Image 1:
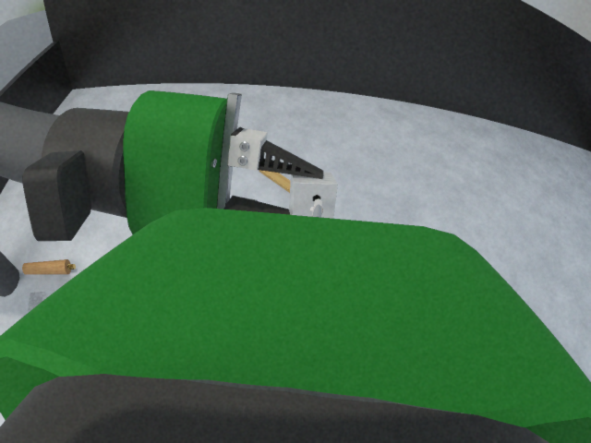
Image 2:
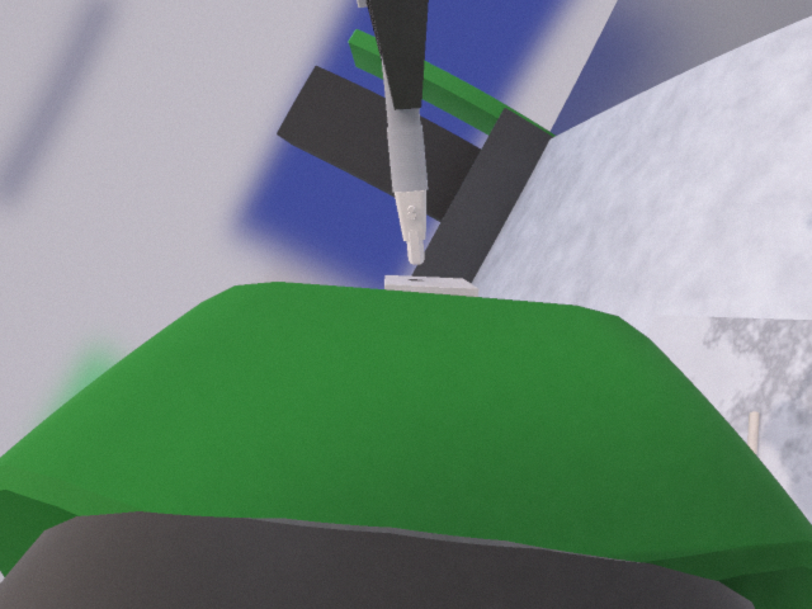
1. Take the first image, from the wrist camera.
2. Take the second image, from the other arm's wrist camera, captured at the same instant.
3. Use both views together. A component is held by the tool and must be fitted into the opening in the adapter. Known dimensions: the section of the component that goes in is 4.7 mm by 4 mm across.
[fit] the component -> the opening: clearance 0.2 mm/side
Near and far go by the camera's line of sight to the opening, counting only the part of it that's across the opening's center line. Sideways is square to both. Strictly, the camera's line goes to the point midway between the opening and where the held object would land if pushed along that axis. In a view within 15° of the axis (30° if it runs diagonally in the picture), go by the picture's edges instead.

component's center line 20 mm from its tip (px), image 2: (410, 194)
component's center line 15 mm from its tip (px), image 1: (317, 210)
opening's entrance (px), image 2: (415, 280)
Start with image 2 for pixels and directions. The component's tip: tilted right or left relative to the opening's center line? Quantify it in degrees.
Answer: 8° right
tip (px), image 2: (416, 263)
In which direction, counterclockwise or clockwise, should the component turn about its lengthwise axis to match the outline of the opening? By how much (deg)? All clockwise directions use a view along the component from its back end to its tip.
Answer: Hard to tell from this view: somewhere between 5° clockwise and 23° counterclockwise. I'd look again from closer, or from another side.
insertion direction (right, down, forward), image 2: [-0.05, 0.99, 0.16]
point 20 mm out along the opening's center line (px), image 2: (419, 210)
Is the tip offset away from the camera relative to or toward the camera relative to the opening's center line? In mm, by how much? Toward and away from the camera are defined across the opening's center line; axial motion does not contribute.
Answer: 0.0 mm
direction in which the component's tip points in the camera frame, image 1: [0.09, -0.32, 0.94]
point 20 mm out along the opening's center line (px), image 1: (323, 214)
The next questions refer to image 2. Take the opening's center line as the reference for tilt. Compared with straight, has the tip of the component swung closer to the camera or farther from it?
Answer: farther
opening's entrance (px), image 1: (316, 198)
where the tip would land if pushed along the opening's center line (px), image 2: (415, 280)
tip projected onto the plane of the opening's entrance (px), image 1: (316, 198)
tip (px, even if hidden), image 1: (318, 202)
